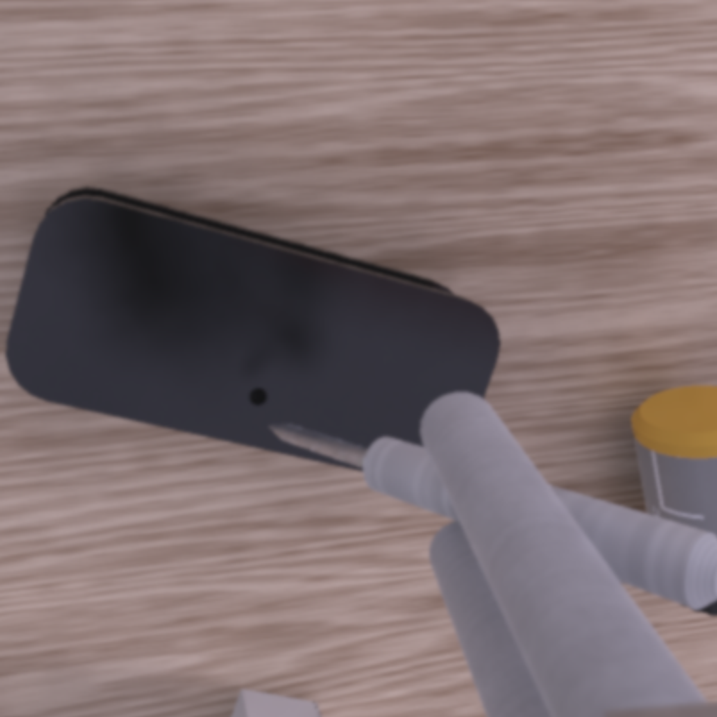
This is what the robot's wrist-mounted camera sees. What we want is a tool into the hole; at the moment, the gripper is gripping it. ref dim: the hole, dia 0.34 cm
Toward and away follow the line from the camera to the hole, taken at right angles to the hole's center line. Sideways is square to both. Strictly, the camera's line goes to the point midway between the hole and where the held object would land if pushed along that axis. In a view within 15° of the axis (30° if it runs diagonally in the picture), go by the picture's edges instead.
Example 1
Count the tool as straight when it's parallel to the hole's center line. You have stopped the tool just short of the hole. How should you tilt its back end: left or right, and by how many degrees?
Left, 28°

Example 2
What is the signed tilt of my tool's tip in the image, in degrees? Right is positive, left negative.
-28°
